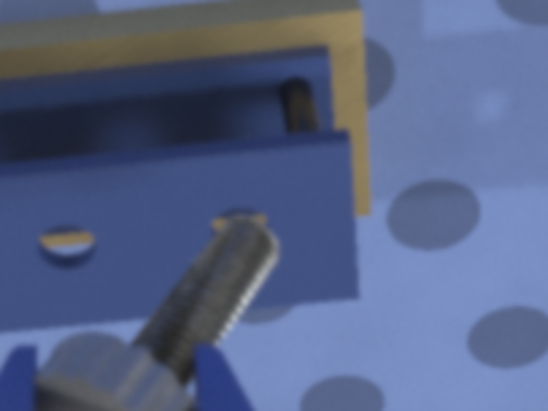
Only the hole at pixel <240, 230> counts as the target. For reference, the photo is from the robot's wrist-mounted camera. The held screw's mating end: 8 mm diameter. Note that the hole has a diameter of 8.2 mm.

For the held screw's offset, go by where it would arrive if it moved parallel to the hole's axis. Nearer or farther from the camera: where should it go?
farther
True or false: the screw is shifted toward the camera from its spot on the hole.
True
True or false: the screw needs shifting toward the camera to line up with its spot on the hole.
False
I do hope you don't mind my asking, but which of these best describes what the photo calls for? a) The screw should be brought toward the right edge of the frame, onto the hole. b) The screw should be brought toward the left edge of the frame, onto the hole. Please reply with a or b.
b
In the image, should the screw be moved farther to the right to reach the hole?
No
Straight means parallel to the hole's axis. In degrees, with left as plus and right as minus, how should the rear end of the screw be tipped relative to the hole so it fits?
-32.2°
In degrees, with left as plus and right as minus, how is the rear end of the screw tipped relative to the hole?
+32.2°
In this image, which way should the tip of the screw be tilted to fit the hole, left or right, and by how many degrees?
Left, 32.2 degrees
